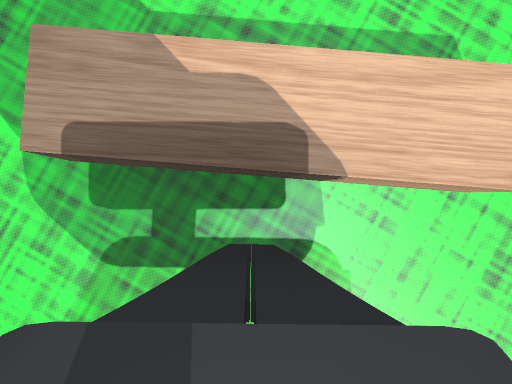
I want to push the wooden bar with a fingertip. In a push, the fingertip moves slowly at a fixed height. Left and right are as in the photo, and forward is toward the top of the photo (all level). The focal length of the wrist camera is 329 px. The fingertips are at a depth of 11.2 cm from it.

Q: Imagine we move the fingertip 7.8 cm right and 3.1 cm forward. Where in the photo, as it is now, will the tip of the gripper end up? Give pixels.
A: (476, 164)

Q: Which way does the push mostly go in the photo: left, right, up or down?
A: right

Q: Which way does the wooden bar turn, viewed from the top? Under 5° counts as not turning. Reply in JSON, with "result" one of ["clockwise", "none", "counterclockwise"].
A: {"result": "counterclockwise"}
